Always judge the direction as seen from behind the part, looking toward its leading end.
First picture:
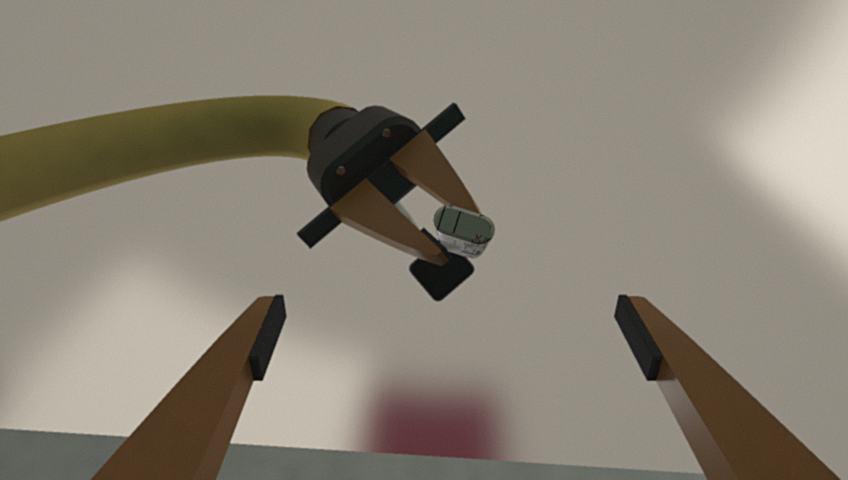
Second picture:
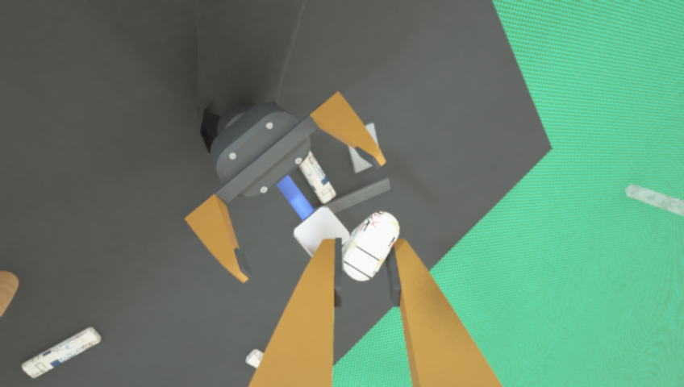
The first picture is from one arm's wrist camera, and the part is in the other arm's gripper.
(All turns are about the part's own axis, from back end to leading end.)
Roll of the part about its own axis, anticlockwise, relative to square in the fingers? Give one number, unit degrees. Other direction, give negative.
-32
